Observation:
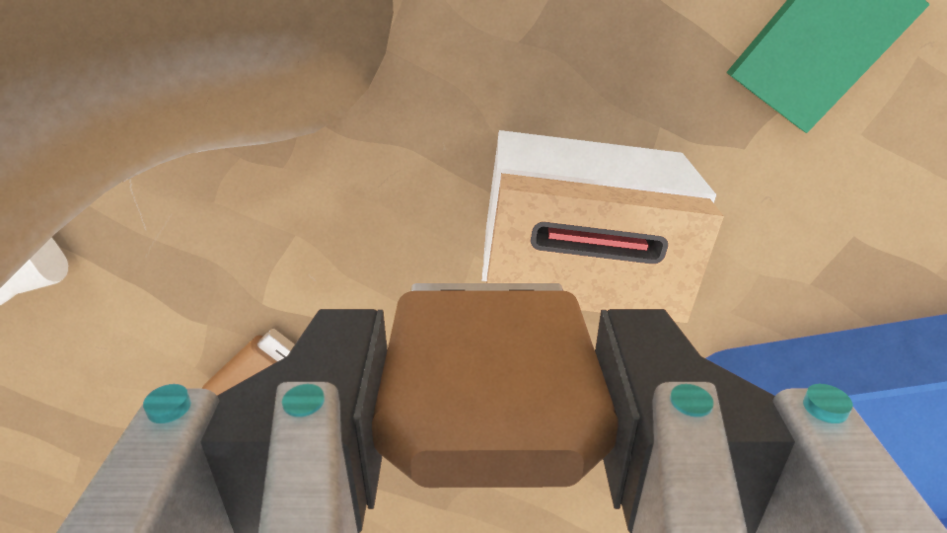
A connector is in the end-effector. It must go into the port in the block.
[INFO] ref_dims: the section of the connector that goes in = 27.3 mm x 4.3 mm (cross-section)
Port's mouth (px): (599, 243)
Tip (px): (486, 293)
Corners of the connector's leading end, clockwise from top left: (410, 282), (562, 282), (561, 303), (411, 303)
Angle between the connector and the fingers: 7°
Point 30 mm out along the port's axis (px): (621, 319)
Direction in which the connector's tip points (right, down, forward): [-0.01, -0.44, 0.90]
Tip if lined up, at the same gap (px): (618, 308)
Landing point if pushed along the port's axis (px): (490, 230)
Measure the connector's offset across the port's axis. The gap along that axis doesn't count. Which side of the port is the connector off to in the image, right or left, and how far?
Left, 23 mm
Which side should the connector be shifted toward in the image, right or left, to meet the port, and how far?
Right, 23 mm
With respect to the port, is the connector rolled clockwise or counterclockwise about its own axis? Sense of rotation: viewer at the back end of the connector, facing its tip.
Counterclockwise
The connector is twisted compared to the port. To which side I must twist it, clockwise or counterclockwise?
Clockwise
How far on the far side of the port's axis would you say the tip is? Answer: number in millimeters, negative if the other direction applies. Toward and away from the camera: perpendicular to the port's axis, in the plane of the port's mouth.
-6
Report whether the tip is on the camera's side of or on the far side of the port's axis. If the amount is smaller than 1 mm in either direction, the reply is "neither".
Camera's side
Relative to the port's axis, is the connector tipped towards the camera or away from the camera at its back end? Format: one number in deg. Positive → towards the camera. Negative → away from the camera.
2
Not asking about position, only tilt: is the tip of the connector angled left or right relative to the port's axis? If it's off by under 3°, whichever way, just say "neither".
Left
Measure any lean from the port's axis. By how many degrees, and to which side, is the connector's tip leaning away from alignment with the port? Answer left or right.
4 degrees, left
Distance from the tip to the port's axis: 24 mm
